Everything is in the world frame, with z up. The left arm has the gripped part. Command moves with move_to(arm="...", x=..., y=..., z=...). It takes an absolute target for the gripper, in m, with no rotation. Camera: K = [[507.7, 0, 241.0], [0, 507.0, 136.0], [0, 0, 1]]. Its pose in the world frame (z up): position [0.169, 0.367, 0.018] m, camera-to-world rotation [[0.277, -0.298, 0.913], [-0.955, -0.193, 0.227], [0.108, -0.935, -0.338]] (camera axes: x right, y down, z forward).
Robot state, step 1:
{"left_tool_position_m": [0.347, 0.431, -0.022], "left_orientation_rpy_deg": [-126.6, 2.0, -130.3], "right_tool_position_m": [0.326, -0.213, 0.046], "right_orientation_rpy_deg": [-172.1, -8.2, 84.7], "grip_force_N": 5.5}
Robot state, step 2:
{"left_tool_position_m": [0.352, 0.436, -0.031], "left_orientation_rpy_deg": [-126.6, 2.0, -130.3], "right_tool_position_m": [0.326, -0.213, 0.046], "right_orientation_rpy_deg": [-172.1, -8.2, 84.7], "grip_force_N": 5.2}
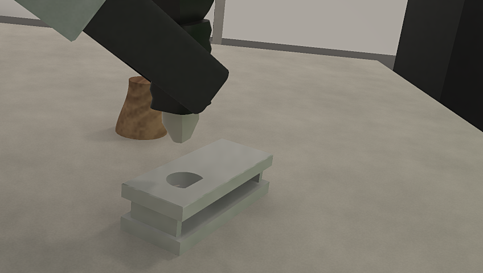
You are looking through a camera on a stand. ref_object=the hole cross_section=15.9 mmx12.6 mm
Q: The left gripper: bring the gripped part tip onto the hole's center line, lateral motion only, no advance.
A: move_to(arm="left", x=0.351, y=0.433, z=-0.031)

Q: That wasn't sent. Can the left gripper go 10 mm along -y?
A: move_to(arm="left", x=0.352, y=0.426, z=-0.031)
